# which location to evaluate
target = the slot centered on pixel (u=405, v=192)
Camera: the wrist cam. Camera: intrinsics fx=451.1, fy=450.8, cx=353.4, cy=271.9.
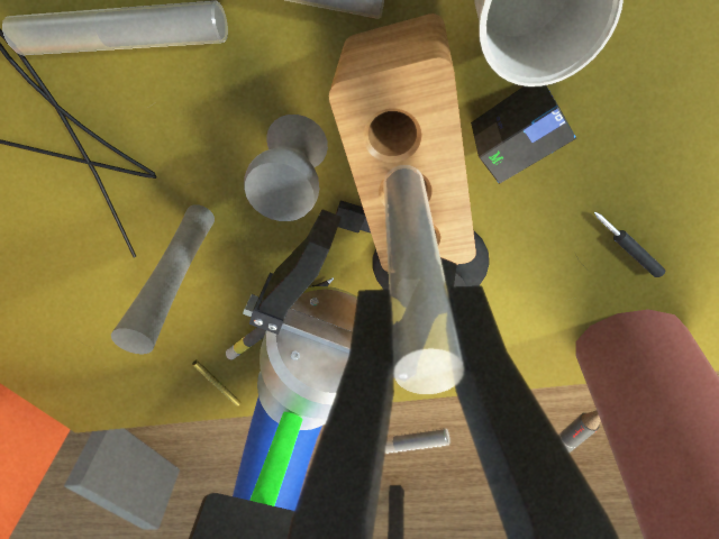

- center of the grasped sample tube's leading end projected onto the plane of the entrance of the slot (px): [403, 172]
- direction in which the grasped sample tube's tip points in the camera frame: [0.03, -0.61, 0.79]
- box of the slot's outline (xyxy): [382, 172, 427, 210]
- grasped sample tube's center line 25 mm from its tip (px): [407, 212]
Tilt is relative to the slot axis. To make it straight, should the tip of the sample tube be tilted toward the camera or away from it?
The tip should be tilted 6.2° toward the camera.
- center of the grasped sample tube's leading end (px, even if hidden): [403, 182]
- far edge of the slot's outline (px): [404, 210]
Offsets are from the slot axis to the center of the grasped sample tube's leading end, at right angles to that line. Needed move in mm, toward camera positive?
-10 mm
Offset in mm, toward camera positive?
10 mm
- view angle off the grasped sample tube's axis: 26.7°
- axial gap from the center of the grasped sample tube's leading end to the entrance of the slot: 0.8 cm
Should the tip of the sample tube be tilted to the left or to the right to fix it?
The tip should be tilted to the right.
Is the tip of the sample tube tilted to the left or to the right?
The tip is tilted to the left.
